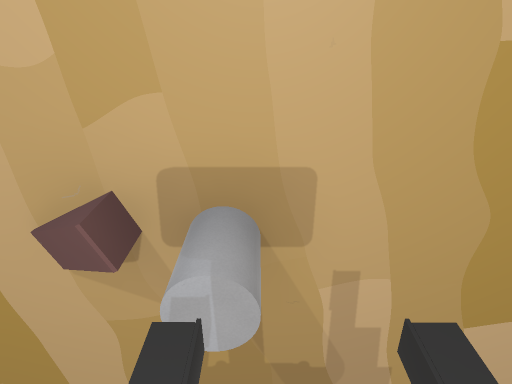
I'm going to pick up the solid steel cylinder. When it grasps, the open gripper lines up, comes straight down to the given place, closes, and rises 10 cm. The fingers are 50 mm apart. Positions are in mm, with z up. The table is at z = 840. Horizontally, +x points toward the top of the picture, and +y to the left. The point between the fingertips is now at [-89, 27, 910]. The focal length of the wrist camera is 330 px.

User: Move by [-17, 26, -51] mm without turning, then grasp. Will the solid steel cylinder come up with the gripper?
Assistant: Yes

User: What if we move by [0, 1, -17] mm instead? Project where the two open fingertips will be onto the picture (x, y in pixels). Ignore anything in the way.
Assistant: [207, 288] and [373, 288]

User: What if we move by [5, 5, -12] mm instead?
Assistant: [192, 286] and [371, 286]

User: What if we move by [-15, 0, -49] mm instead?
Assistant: [224, 264] and [347, 264]

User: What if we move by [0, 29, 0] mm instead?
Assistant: [89, 333] and [284, 333]
